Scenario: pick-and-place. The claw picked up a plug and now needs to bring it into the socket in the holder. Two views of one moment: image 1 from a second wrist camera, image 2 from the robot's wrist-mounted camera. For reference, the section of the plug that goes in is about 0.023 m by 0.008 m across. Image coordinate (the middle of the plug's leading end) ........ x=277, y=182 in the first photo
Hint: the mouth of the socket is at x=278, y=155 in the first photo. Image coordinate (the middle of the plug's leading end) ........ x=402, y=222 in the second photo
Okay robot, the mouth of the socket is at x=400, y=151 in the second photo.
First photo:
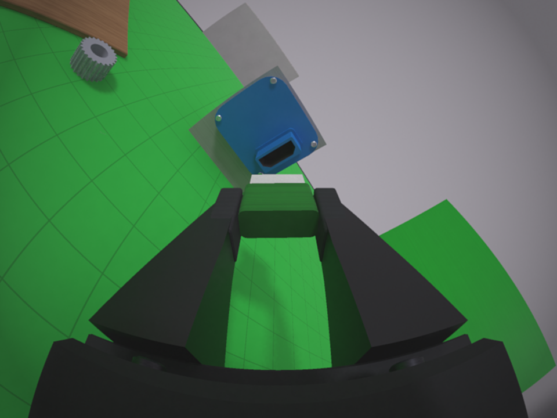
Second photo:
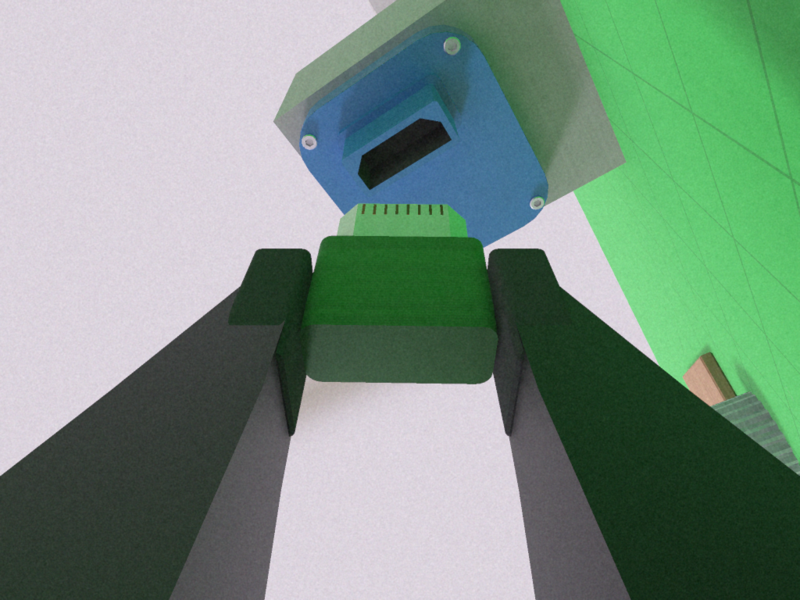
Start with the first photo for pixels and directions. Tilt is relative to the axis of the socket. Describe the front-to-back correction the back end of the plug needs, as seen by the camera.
Leaning away from the camera
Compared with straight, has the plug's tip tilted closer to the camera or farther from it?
Farther from the camera.
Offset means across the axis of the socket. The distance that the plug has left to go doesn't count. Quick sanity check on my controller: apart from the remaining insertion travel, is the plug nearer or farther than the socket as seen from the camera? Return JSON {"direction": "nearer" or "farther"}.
{"direction": "farther"}
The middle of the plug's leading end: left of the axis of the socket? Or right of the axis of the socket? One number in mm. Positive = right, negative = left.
+0.5
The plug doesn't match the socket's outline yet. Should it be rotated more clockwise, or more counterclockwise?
It should be rotated more counterclockwise.
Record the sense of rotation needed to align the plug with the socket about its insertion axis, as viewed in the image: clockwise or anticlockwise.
anticlockwise
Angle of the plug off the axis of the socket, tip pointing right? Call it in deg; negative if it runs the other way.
-2
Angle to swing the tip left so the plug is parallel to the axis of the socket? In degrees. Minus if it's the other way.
-2
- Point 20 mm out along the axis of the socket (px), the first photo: x=277, y=167
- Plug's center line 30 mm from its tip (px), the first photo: x=278, y=217
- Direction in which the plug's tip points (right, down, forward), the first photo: [-0.02, -0.50, 0.86]
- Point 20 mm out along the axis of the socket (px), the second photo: x=402, y=188
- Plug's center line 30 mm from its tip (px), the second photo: x=399, y=332
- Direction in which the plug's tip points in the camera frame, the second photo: [0.02, -0.63, 0.78]
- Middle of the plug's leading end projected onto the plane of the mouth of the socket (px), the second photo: x=398, y=148
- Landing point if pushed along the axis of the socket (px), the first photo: x=278, y=156
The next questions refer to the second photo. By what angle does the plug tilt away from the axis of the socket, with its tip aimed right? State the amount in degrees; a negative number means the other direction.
+3
